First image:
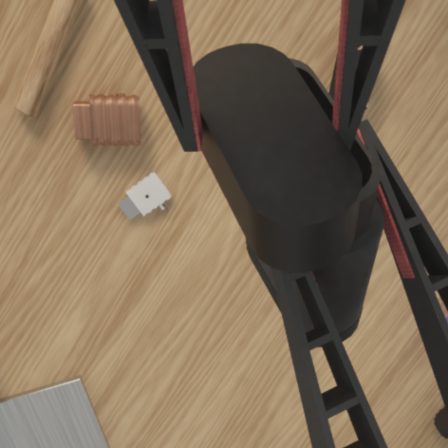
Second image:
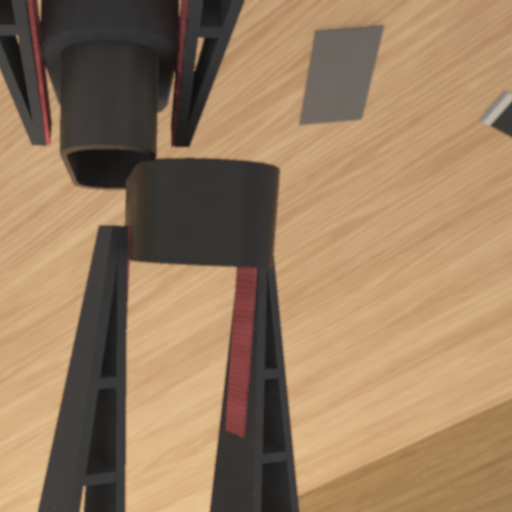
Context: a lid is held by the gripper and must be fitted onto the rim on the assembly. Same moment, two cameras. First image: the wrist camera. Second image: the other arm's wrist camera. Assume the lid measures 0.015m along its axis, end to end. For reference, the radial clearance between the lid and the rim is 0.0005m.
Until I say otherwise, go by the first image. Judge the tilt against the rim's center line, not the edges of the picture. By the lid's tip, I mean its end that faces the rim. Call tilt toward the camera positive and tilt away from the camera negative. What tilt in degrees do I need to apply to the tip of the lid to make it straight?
-5°

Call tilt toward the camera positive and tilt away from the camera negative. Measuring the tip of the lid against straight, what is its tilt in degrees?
+5°

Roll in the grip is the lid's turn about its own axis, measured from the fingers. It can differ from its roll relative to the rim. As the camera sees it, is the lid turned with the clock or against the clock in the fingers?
against

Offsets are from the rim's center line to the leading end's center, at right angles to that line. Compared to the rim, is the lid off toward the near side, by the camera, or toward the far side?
Toward the near side, 16.2 mm.

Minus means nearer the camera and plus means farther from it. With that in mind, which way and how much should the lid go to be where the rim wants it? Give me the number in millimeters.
+16.2 mm

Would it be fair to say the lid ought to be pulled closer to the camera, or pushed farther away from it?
pushed

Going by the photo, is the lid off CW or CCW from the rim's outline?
It's off 3° CW.

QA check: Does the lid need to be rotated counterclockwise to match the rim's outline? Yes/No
Yes

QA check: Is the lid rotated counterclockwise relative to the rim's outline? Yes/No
No

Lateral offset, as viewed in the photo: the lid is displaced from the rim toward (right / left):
Left

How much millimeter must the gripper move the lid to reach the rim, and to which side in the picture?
8.3 mm to the right
